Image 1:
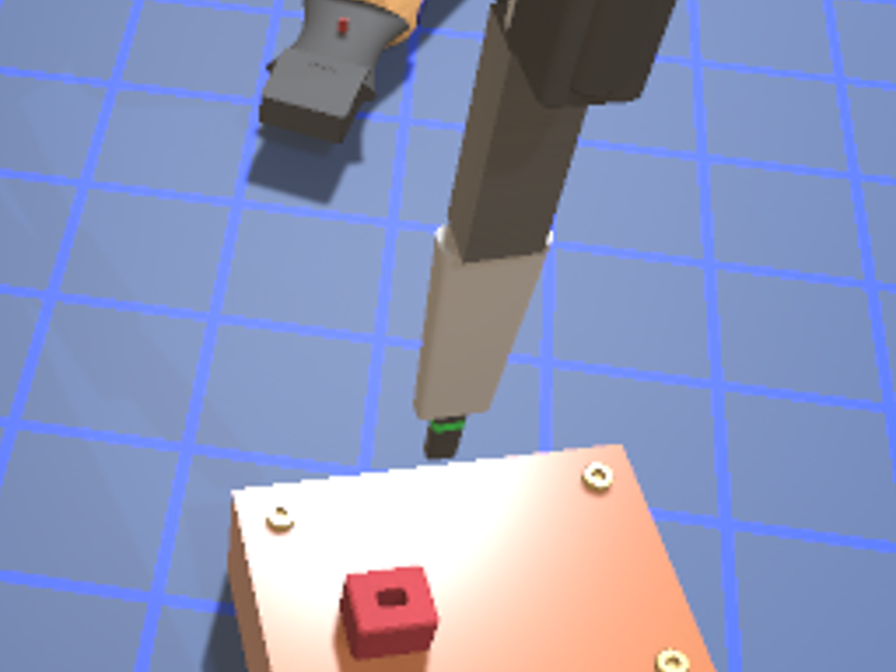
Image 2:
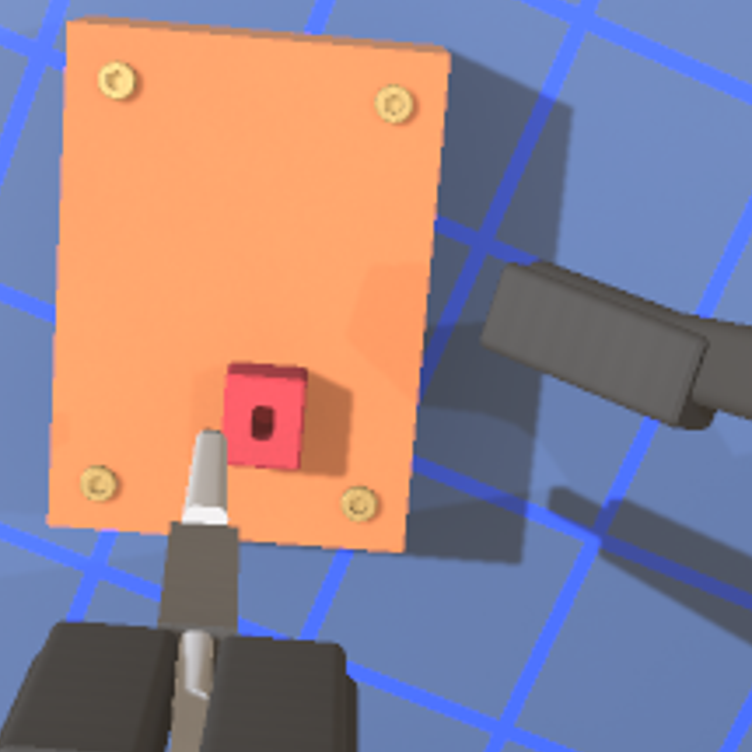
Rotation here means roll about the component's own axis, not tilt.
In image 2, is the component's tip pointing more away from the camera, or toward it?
Away
